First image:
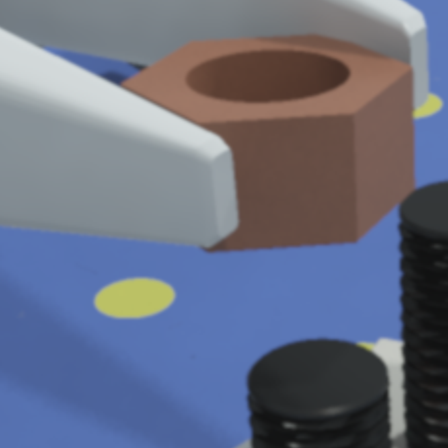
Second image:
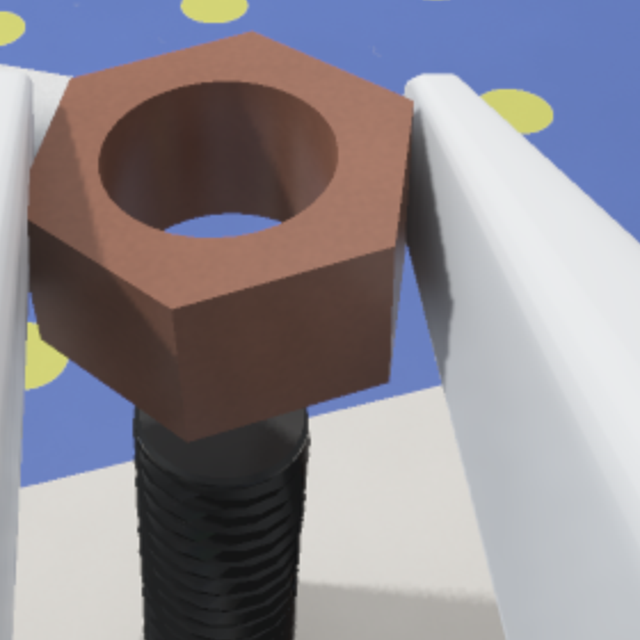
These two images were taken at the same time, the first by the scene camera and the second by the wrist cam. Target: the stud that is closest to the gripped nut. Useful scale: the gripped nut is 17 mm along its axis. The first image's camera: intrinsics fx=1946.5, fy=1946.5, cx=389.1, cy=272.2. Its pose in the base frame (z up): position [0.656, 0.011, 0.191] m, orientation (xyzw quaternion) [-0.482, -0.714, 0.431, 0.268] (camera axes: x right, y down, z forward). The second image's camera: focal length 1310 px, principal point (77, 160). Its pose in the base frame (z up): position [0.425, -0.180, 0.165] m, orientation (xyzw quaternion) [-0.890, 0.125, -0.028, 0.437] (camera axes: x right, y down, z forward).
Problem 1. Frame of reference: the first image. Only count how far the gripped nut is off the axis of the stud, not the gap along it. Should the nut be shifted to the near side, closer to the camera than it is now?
Yes
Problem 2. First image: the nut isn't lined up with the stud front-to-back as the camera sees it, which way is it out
back, away from the camera
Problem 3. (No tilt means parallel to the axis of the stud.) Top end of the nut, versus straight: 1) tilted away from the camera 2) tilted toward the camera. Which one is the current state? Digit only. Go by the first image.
1
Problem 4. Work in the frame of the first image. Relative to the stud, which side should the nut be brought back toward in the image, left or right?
Right
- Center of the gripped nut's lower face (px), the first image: (274, 199)
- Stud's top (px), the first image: (317, 372)
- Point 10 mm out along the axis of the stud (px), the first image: (313, 308)
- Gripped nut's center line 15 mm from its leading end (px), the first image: (268, 90)
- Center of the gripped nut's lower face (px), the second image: (227, 288)
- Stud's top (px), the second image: (221, 411)
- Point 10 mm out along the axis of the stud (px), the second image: (222, 349)
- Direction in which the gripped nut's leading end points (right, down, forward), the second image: [0.13, 0.75, 0.64]
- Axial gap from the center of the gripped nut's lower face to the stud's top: 24.3 mm
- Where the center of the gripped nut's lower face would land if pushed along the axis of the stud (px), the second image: (224, 453)
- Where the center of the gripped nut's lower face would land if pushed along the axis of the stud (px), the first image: (285, 359)
